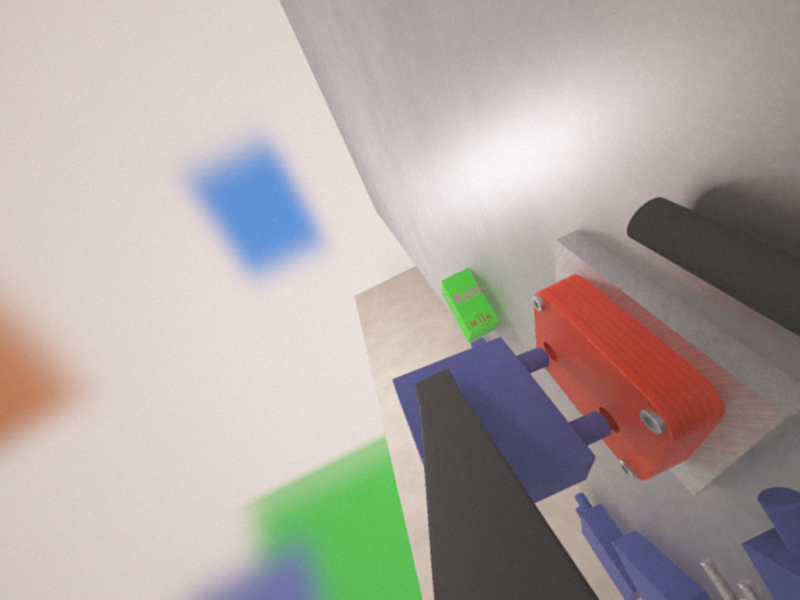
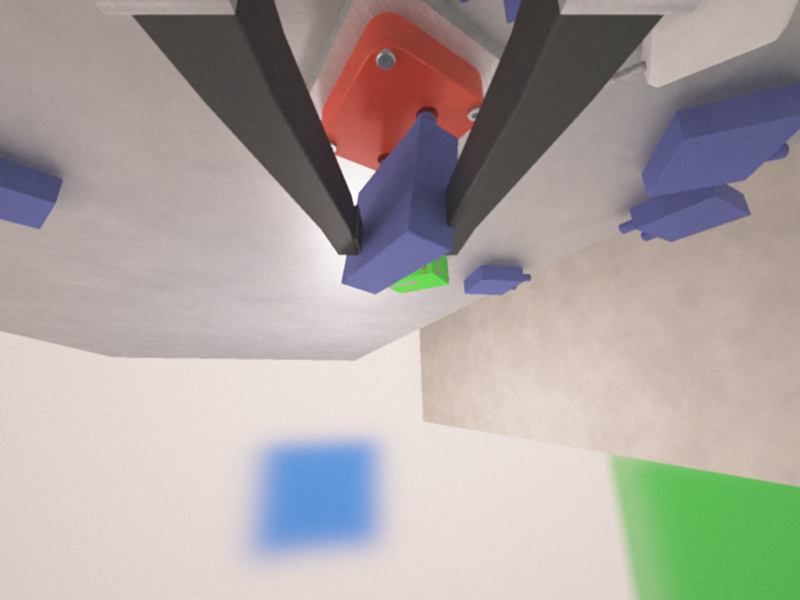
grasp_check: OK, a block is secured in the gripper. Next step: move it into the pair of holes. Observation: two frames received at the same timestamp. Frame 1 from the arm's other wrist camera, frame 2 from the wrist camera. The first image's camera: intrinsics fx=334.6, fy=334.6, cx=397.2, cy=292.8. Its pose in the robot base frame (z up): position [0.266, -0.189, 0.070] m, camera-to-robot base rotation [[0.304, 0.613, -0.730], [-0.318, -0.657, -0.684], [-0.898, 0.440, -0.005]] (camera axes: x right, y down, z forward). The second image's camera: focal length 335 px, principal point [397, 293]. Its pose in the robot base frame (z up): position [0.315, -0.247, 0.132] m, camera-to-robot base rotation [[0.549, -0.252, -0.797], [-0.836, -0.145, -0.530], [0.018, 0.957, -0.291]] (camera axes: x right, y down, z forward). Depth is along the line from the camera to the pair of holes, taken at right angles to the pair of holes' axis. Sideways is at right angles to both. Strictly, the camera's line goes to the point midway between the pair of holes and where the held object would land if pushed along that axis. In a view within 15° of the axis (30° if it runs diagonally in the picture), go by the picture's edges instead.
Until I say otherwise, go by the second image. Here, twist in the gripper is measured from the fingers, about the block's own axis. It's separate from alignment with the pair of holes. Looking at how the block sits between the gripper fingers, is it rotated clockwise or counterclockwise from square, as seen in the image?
Clockwise

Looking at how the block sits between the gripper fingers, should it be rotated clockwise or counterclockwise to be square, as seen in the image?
Counterclockwise

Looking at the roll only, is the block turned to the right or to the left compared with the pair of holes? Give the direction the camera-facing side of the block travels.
left

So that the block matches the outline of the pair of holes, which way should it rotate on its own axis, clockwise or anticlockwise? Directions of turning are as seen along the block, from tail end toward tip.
clockwise

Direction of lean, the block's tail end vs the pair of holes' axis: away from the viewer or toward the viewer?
toward

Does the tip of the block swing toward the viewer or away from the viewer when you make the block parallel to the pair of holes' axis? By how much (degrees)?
6° toward

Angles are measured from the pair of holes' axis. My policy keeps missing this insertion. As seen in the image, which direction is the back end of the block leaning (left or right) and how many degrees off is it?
Left, 7 degrees
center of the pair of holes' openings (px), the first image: [577, 382]
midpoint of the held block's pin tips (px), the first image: [570, 386]
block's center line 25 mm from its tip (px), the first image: [511, 411]
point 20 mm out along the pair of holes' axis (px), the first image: [529, 406]
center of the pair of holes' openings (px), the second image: [405, 139]
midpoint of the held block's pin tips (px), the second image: [405, 144]
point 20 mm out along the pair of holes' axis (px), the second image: [406, 177]
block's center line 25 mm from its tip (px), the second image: [399, 189]
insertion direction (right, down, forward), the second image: [-0.02, -0.96, 0.29]
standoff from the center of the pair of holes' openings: 2.9 mm
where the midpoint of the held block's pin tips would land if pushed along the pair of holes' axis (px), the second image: [405, 139]
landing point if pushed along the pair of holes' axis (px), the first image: [577, 382]
